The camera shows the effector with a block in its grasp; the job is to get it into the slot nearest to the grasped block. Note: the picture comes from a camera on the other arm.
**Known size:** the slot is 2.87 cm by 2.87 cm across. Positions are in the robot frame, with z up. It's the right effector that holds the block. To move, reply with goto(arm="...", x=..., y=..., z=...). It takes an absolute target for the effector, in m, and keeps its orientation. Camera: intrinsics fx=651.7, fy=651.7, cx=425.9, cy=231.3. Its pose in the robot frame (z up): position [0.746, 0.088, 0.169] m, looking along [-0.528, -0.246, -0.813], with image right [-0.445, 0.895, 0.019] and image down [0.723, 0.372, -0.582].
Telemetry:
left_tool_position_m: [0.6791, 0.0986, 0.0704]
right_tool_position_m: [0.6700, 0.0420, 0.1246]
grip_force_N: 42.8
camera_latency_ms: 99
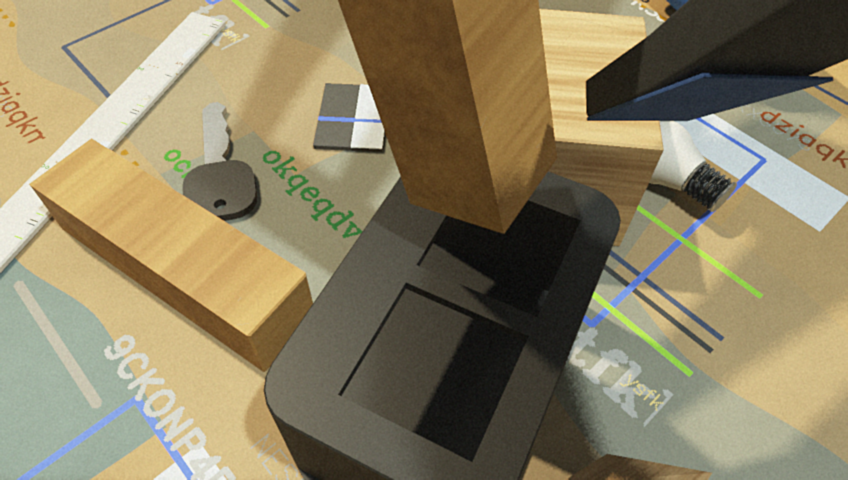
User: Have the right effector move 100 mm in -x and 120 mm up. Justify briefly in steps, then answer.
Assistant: Now at [0.6700, 0.0420, 0.1246]
Move by [-0.1000, 0.0000, 0.1200]
x: 0.6700 - 0.1000 = 0.5700
y: 0.0420 + 0.0000 = 0.0420
z: 0.1246 + 0.1200 = 0.2446
Final answer: goto(arm="right", x=0.5700, y=0.0420, z=0.2446)
